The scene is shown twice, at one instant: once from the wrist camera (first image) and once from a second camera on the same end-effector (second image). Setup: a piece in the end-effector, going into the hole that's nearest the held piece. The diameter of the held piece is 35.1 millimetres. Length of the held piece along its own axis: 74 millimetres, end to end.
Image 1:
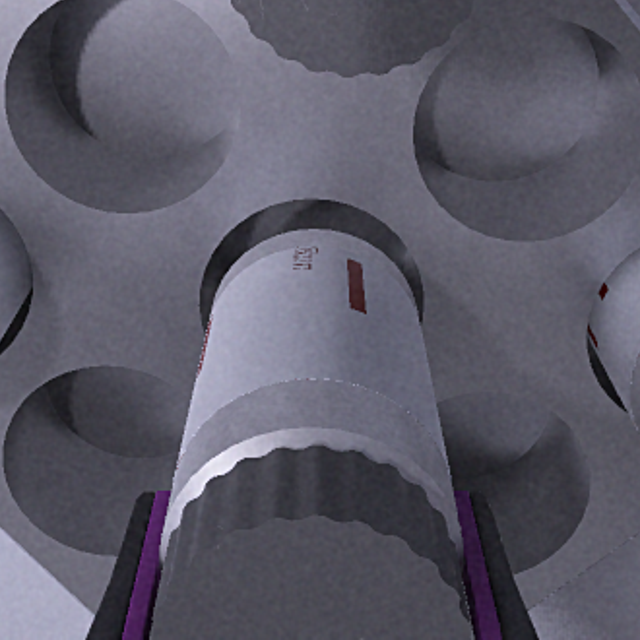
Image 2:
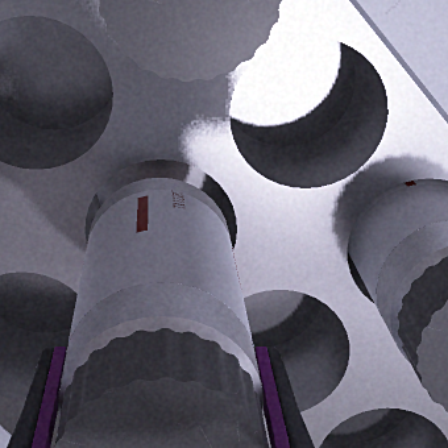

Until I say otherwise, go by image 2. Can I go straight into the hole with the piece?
Yes. It's lined up and straight, so guide it straight in.
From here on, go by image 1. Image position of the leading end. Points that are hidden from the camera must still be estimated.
x=314, y=320
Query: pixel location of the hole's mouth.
x=311, y=304
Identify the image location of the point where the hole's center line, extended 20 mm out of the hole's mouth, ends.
x=311, y=361
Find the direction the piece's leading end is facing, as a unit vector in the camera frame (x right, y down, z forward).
[0.01, -0.24, 0.97]
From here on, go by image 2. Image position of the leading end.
x=159, y=239
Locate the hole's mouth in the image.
x=161, y=230
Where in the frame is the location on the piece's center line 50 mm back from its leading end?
x=160, y=368
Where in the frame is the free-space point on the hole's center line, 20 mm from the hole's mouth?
x=161, y=270
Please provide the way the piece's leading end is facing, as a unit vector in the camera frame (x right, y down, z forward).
[-0.01, -0.24, 0.97]
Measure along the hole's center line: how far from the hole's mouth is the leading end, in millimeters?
5 mm
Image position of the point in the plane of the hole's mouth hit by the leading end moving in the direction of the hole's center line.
x=159, y=229
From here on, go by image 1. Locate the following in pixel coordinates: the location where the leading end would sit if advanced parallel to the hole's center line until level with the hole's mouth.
x=314, y=306
